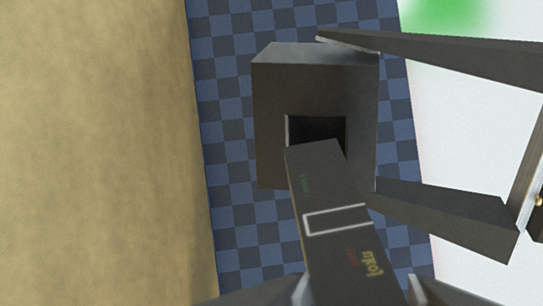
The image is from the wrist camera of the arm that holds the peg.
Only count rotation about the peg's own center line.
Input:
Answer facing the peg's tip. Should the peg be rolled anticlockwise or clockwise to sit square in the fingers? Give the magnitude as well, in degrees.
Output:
anticlockwise, 6°
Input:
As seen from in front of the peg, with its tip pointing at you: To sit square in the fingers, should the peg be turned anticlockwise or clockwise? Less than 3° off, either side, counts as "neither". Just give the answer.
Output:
anticlockwise
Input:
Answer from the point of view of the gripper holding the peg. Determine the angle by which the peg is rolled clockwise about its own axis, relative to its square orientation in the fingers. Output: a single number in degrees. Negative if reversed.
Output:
-6
